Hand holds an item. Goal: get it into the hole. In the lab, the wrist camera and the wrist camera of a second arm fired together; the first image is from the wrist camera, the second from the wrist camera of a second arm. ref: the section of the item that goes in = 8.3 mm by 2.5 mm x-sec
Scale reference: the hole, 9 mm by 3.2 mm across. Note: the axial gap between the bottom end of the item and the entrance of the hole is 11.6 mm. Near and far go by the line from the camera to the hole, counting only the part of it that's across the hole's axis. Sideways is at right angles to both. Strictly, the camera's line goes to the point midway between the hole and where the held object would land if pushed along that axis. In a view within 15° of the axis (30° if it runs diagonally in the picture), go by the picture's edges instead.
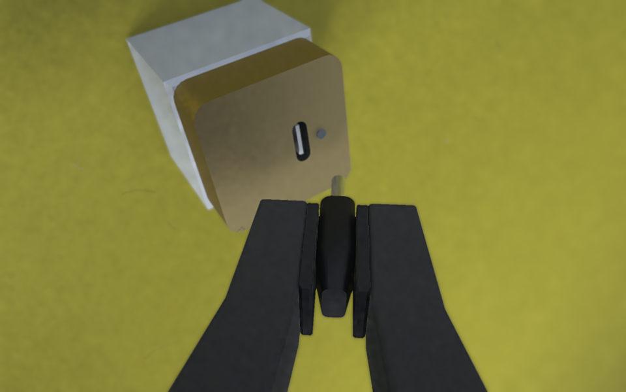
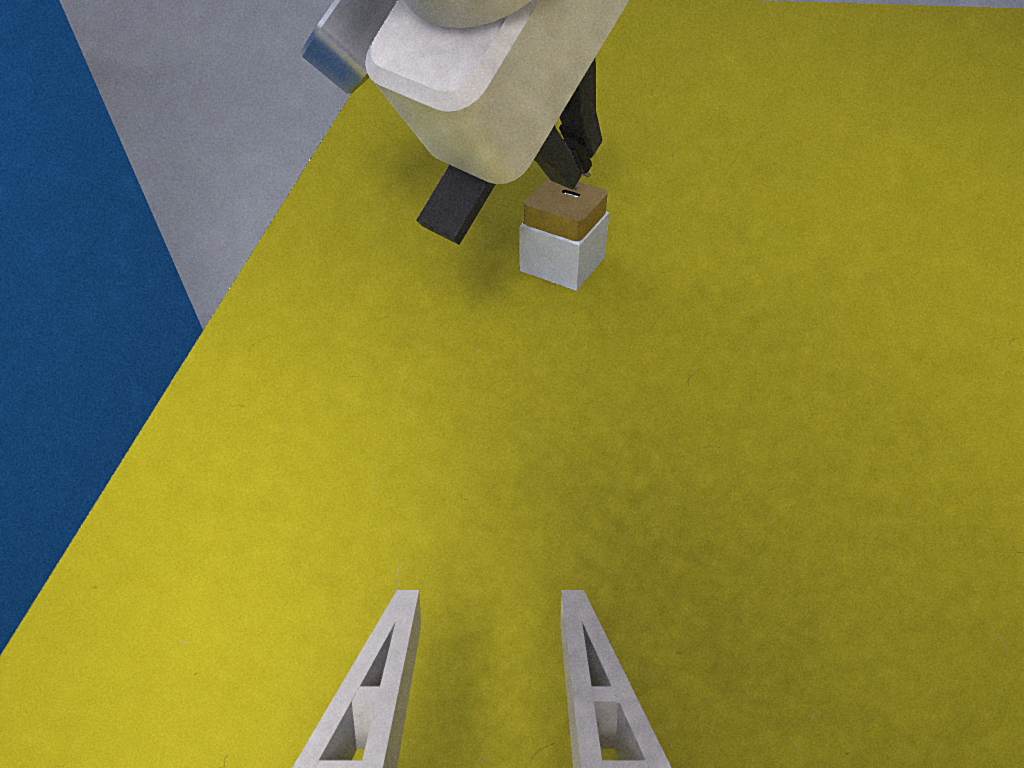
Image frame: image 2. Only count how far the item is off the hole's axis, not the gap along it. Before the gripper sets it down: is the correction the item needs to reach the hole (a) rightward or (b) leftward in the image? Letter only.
b

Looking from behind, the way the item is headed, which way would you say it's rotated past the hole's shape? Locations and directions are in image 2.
Clockwise.

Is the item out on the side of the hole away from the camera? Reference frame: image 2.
No

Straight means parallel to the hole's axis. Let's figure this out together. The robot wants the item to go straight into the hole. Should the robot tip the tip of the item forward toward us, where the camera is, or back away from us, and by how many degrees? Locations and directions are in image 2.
Forward toward us, 32 degrees.

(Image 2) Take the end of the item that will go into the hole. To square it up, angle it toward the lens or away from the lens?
Toward the lens

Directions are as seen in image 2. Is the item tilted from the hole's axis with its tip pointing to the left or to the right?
right
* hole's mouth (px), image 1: (301, 141)
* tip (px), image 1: (338, 191)
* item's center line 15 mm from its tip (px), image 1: (335, 252)
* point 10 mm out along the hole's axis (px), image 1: (329, 166)
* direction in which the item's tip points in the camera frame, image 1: [0.07, -0.67, 0.74]
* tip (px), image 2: (582, 172)
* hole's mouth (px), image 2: (571, 193)
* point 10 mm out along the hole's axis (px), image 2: (572, 173)
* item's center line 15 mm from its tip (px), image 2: (575, 155)
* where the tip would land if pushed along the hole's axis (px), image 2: (581, 195)
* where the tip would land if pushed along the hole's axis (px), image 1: (306, 162)
